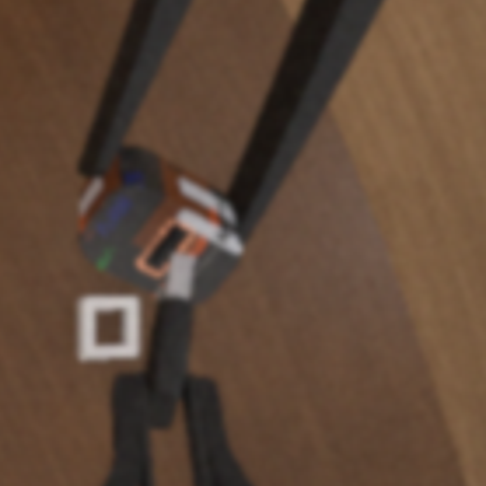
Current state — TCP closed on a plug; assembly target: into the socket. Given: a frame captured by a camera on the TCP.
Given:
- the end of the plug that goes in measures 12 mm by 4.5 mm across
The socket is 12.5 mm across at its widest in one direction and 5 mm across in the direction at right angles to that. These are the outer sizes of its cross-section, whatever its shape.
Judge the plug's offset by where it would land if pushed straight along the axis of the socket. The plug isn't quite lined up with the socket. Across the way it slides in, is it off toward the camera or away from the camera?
toward

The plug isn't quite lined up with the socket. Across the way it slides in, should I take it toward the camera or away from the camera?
away

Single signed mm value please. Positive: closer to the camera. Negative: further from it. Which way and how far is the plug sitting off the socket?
1.6

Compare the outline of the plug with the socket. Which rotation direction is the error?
Counterclockwise

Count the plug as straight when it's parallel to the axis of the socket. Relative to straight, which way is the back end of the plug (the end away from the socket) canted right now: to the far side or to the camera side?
Far side

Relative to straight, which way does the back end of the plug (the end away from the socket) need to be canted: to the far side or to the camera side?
Camera side

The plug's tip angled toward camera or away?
toward

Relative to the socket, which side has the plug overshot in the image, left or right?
Right

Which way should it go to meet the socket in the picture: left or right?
Left

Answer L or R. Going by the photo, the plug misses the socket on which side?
R

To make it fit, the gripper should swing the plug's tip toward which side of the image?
Left

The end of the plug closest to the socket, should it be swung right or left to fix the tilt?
It should be swung left.
